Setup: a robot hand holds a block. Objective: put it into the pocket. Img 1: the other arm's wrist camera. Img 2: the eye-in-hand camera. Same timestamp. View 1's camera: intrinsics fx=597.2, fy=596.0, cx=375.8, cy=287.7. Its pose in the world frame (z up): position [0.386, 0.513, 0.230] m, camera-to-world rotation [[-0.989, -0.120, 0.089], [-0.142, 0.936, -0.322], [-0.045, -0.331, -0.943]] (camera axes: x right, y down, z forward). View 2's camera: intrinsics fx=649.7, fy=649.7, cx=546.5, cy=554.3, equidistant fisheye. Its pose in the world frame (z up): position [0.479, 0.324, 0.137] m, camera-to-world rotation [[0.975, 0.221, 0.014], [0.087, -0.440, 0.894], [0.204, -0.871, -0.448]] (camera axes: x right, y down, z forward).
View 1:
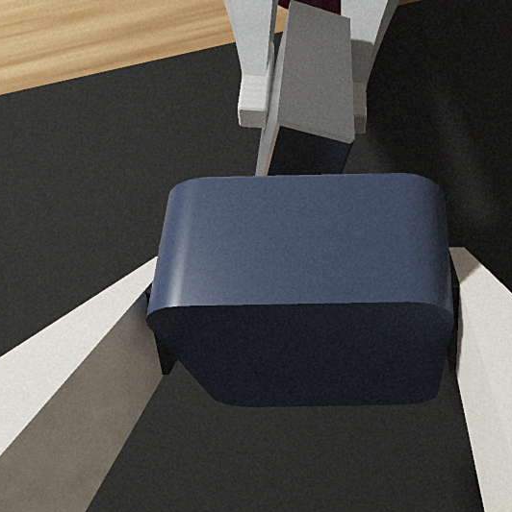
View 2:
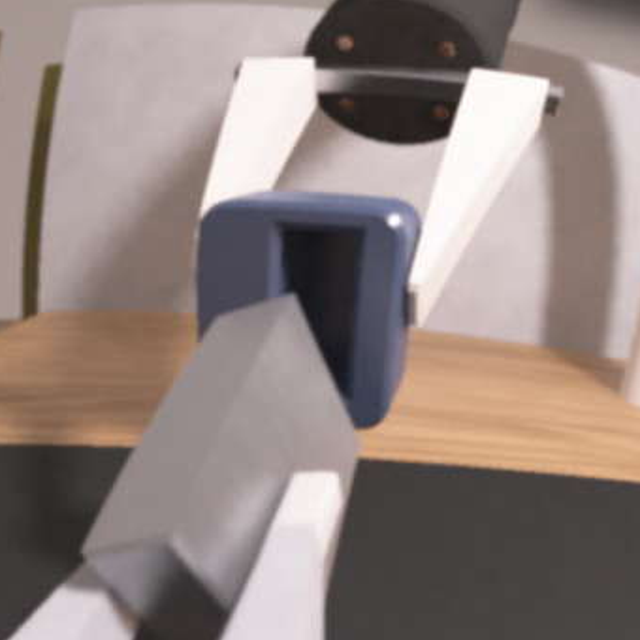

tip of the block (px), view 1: (295, 197)
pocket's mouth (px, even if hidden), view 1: (293, 248)
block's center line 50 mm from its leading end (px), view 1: (303, 89)
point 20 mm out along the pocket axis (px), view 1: (298, 174)
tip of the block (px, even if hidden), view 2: (292, 380)
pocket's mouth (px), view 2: (311, 315)
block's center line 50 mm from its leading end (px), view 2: (220, 565)
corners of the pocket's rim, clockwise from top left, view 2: (279, 229), (357, 235), (344, 397), (274, 389)
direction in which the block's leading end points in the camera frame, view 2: [-0.03, -0.77, 0.64]
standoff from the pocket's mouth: 19.7 mm
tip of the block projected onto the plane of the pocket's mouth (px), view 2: (317, 351)
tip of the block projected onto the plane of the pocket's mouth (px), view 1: (291, 268)
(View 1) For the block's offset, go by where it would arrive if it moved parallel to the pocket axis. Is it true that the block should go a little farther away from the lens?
No
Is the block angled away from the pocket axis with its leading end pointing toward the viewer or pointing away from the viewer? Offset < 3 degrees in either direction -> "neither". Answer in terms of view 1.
toward
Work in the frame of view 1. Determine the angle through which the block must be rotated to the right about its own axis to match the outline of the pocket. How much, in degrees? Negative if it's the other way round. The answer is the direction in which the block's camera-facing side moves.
-20.7
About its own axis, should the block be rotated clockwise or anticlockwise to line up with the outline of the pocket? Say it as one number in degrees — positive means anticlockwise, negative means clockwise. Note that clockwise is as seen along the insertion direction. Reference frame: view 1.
-20.7
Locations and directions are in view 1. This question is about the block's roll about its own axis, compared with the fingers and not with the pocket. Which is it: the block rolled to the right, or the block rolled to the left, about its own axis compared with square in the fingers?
right
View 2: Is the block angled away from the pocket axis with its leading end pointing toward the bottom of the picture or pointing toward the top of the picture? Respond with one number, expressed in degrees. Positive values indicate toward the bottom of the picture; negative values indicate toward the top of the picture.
-14.2
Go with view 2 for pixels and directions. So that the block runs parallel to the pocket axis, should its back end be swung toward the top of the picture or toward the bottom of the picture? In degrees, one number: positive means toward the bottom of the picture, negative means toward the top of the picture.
-14.2
